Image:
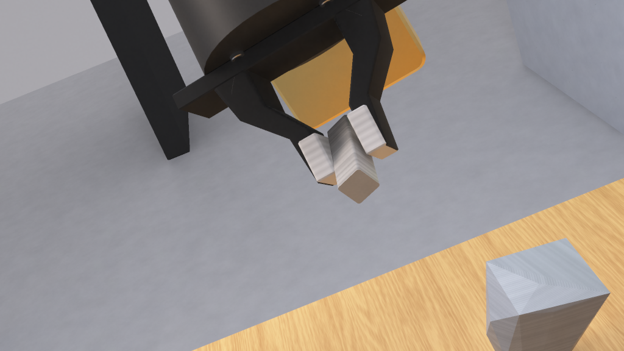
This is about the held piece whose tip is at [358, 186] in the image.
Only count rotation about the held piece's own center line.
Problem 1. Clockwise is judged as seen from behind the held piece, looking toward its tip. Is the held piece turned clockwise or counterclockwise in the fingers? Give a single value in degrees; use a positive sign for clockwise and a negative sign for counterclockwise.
16
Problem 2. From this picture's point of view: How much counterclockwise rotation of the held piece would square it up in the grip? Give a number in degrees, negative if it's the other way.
-16
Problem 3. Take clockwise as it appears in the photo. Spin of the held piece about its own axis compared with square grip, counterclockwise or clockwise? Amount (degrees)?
16° counterclockwise
